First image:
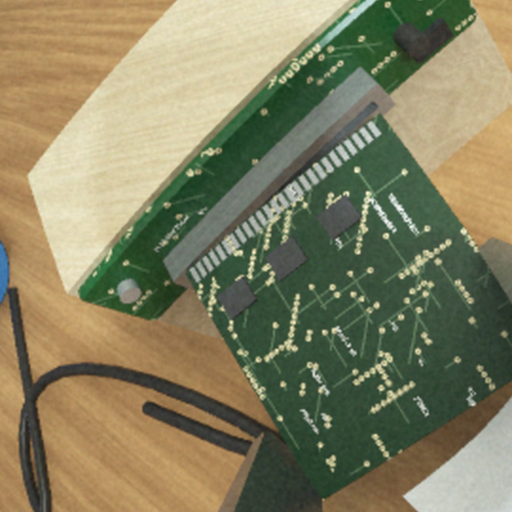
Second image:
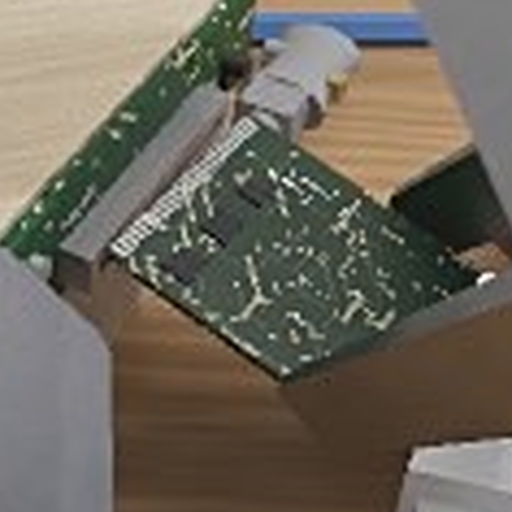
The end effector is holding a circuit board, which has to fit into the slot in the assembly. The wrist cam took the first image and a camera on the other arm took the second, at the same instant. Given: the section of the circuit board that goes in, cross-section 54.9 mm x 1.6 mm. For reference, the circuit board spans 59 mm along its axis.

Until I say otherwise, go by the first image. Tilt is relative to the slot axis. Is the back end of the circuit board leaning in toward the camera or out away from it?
away
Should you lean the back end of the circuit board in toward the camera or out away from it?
toward
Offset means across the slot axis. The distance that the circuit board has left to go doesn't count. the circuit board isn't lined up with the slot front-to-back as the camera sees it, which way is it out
forward, toward the camera
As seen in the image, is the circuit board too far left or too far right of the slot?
Too far left
